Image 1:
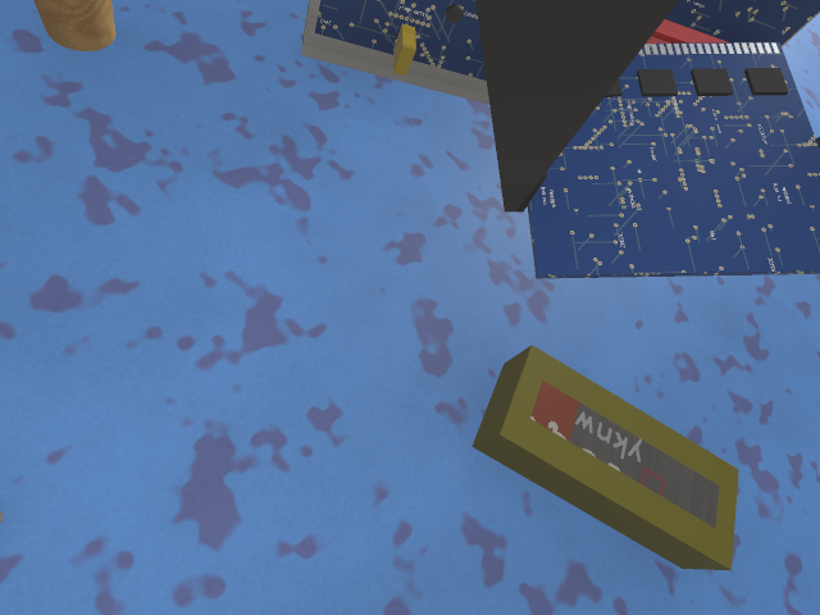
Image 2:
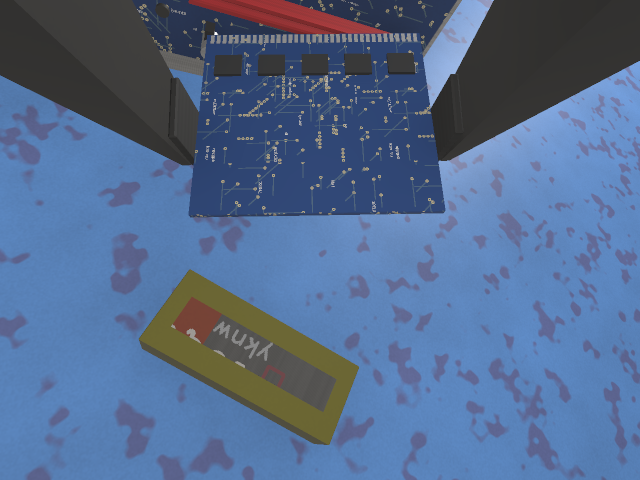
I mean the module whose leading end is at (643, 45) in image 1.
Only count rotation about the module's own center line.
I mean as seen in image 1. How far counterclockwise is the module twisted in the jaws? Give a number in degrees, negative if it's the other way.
0
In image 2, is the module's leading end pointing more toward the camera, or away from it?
away
